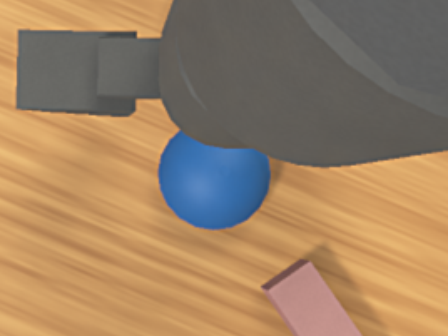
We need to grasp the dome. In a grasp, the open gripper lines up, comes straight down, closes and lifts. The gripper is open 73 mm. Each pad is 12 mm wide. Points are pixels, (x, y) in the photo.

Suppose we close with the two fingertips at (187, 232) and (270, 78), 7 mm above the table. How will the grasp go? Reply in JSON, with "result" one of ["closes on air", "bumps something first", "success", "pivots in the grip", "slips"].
{"result": "success"}
